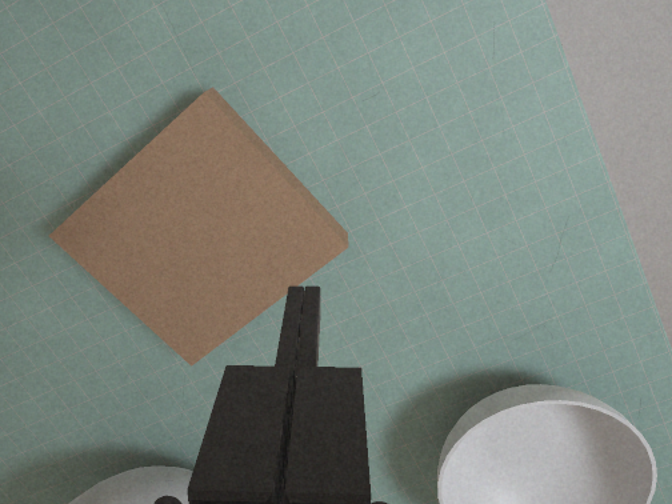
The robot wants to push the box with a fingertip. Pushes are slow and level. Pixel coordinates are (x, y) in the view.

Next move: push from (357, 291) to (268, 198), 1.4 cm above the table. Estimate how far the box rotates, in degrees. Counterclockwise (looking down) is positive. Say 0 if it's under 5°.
26
